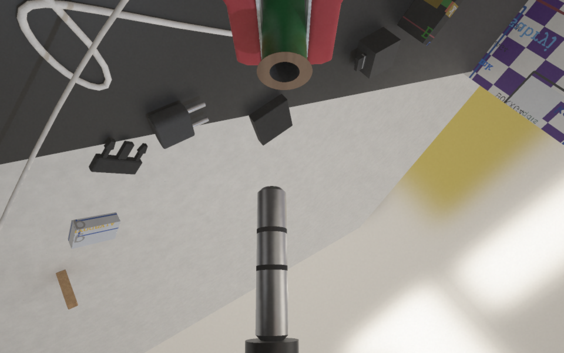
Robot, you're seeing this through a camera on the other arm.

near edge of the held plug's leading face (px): (271, 186)
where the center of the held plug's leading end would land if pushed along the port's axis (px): (272, 97)

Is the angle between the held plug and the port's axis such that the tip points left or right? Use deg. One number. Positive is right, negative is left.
0

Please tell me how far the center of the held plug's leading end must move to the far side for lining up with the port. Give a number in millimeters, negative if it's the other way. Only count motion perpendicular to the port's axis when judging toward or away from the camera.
-9.4
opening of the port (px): (284, 72)

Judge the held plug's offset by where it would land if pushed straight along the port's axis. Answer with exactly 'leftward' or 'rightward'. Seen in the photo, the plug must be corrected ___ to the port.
rightward
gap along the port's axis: 24.4 mm
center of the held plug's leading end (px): (271, 189)

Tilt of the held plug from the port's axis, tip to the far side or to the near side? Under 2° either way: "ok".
ok

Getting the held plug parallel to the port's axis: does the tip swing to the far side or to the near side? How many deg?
1° to the far side
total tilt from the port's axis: 1°
